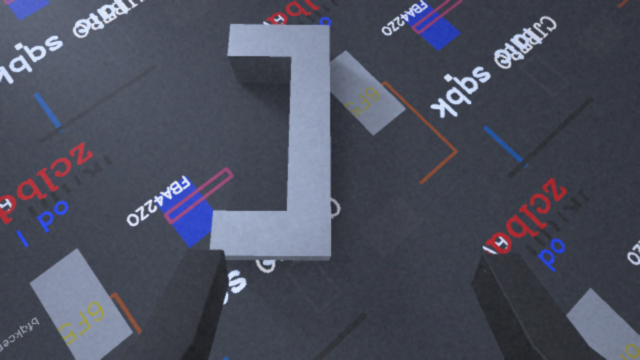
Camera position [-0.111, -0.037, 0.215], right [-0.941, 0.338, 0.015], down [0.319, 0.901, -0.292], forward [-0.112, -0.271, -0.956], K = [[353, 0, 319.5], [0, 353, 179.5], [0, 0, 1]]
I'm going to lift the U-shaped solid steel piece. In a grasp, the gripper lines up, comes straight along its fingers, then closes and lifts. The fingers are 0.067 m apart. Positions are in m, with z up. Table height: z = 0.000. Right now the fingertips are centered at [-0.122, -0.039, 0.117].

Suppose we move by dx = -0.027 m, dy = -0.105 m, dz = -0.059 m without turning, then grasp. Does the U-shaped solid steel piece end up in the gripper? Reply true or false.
false
